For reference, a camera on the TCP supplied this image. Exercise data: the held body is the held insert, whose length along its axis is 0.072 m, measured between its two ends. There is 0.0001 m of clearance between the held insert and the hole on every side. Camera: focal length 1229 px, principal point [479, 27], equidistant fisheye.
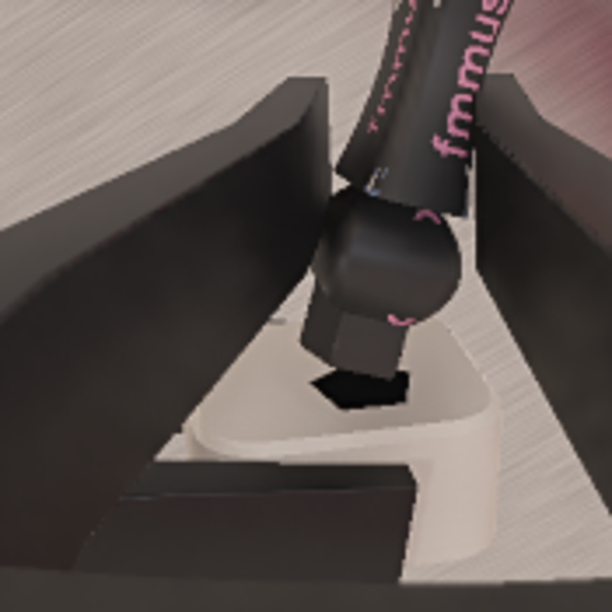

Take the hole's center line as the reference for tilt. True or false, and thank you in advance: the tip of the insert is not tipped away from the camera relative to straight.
True

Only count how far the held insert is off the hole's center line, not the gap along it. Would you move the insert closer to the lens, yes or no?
No

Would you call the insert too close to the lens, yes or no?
Yes

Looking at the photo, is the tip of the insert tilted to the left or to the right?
To the left.

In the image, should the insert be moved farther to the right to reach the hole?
Yes

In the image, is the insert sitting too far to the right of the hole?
No
